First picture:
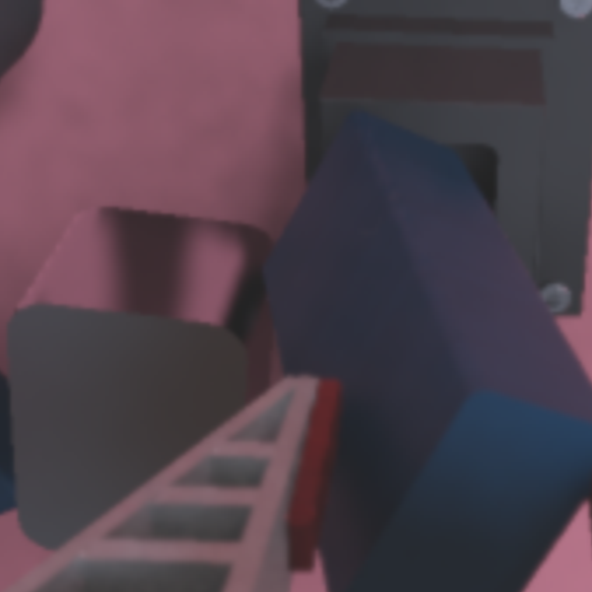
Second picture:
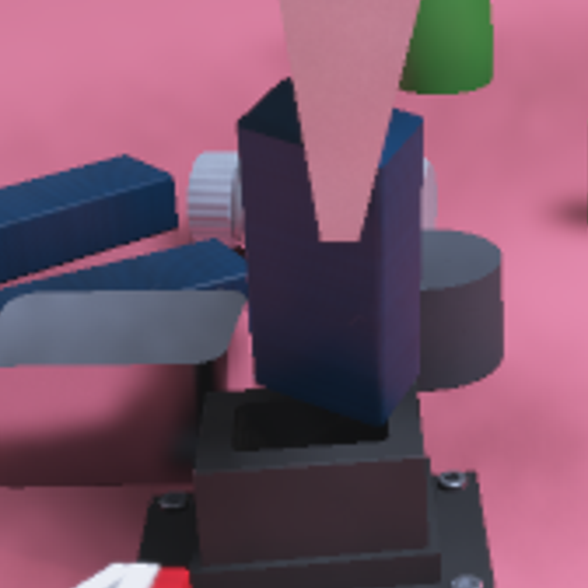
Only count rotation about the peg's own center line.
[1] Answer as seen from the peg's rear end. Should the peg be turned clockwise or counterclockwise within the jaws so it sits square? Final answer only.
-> Counterclockwise
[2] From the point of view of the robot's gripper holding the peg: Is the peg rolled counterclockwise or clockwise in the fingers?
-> Clockwise
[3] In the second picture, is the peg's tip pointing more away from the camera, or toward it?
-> Away
